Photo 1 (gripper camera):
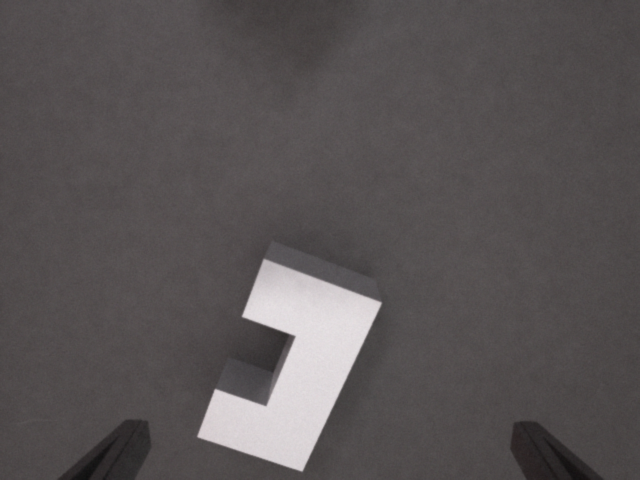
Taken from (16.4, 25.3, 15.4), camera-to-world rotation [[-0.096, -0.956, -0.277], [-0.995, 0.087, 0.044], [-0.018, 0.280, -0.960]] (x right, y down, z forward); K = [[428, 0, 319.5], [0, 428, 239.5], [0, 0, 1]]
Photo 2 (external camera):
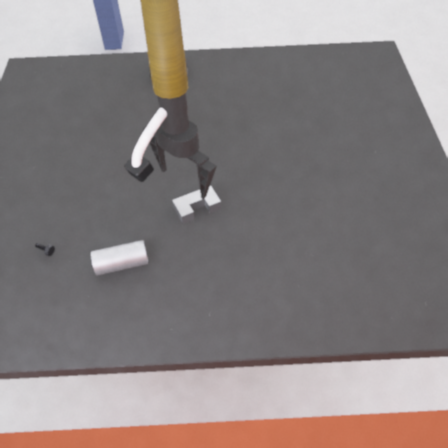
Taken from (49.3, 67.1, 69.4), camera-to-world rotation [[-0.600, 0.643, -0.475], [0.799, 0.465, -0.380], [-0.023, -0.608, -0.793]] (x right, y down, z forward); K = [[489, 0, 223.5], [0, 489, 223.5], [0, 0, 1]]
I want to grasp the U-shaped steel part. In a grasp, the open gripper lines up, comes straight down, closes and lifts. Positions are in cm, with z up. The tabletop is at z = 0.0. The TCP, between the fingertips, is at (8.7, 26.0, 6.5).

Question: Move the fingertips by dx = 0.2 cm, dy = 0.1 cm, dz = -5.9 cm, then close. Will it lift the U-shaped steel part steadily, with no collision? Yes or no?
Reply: Yes
